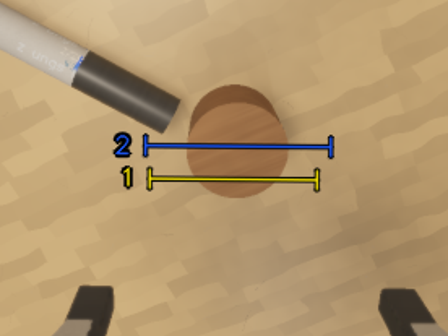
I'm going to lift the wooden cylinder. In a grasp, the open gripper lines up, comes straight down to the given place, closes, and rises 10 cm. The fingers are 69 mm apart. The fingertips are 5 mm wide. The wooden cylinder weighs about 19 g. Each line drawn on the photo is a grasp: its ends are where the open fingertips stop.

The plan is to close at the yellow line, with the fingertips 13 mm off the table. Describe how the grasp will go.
A finger catches its edge, and pushes it aside.
